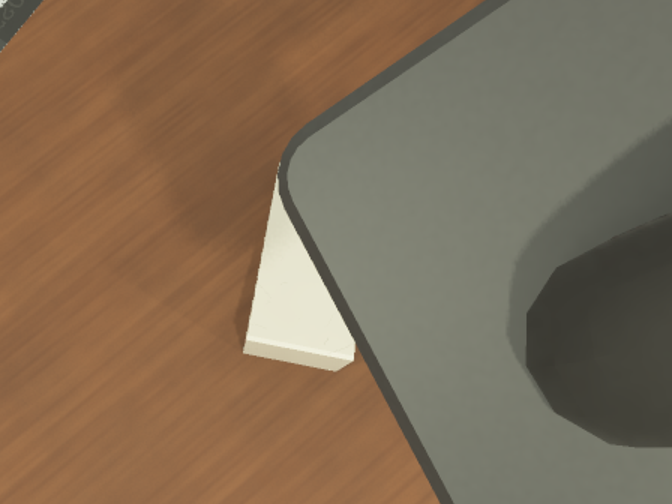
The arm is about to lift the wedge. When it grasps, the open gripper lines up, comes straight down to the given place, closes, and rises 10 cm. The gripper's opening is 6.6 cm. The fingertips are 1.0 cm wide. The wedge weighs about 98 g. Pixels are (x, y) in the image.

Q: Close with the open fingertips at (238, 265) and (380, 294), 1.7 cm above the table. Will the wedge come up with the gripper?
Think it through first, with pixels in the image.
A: Way in: clear.
The fingers overlap it by 1.7 cm from their tips.
Width at the pads: 4.3 cm
Once gripped, the pads press on it head-on.
Weight: about 98 g
Center of mass: (305, 286), 0.3 cm horizontally from the middle of where it's gripped
The pads can hold that.
Answer: Yes
